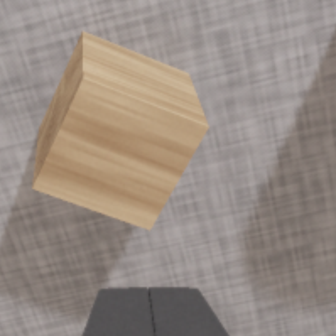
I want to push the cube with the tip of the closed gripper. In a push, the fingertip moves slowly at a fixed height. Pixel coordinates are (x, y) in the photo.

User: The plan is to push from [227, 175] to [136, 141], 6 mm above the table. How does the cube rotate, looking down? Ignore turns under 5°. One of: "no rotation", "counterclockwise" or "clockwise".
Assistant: clockwise
